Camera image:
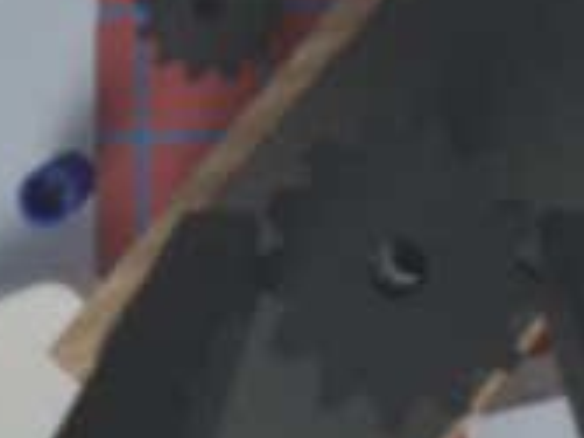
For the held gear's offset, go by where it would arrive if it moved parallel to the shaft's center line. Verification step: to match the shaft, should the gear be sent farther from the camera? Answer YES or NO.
YES

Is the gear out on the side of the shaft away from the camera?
No

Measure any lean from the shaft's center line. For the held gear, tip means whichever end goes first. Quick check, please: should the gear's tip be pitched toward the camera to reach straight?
Yes

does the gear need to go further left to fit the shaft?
no

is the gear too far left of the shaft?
yes

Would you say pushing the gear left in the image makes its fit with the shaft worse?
Yes
